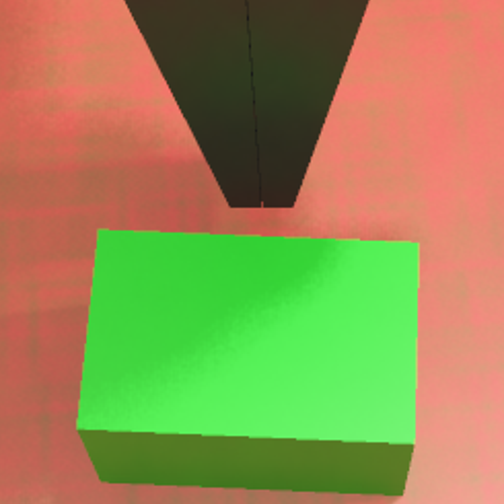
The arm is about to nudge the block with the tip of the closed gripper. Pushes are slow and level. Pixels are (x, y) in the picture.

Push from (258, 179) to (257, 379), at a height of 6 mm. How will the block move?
It slides along with almost no turn.
